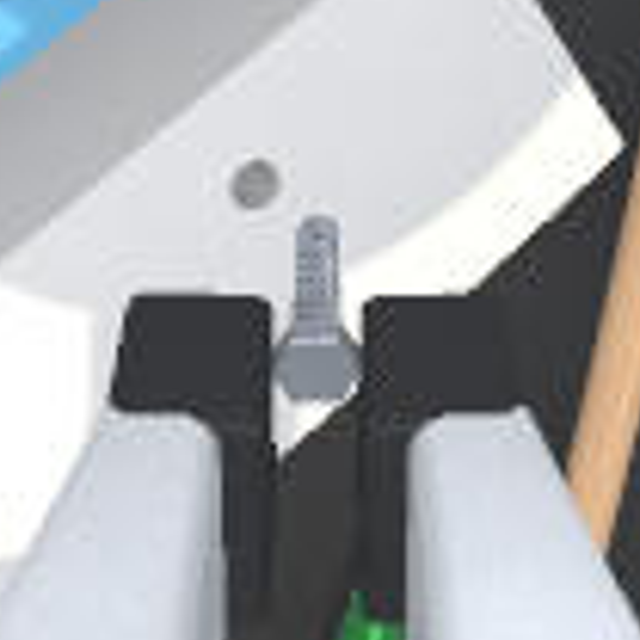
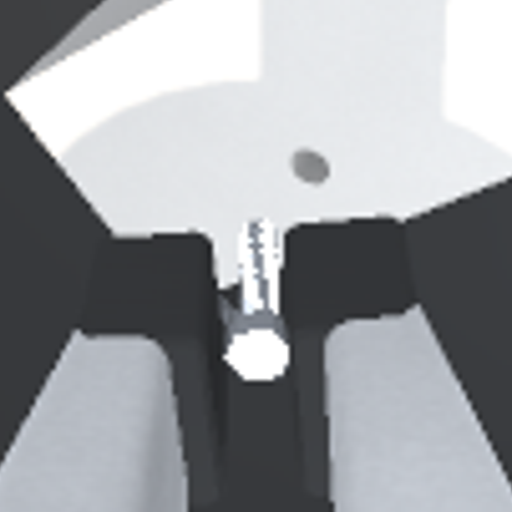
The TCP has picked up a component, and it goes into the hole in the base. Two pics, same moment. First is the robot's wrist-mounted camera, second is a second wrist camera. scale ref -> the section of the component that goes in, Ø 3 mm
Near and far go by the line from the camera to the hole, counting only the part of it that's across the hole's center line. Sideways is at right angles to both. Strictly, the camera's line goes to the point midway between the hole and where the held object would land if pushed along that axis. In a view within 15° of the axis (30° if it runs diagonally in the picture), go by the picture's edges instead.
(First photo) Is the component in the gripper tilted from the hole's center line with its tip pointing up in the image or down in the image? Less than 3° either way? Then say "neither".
up

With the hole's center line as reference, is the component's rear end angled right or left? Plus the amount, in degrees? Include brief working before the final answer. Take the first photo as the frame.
Tip at [317, 233]
10 mm back along its center line: [317, 306]
If it were straight, that would be at [385, 280]
The difference has a component of 61.9 px left
At about 14.55 px/mm, that's 61.9 / 14.55 = 4.3 mm
Its rear end leans asin(4.3 / 10) = 25° that way, so its tip points right
=> left, 25°

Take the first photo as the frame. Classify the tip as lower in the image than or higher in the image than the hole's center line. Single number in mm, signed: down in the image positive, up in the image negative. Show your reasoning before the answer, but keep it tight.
Tip at [317, 233], hole at [255, 185]
Gap along the axis ≈ 10.6 mm
Pushed straight in, it lands at [255, 189]
Its miss has a component of 4.1 px down in the image
Scale that way ≈ 13.0 px/mm
Offset = 4.1 / 13.0 = 0.3 mm
=> +0.3
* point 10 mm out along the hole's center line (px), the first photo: [313, 226]
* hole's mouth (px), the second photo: [310, 167]
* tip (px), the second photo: [259, 234]
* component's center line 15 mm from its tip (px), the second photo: [258, 333]
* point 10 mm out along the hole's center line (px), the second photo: [263, 233]
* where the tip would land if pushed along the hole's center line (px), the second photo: [309, 164]
